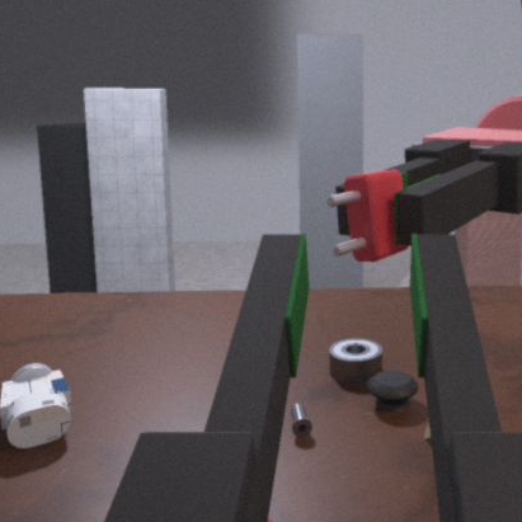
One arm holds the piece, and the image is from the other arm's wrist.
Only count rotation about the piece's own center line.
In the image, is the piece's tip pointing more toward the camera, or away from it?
toward
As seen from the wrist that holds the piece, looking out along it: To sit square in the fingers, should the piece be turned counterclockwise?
yes
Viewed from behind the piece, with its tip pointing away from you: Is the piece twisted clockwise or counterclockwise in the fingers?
clockwise
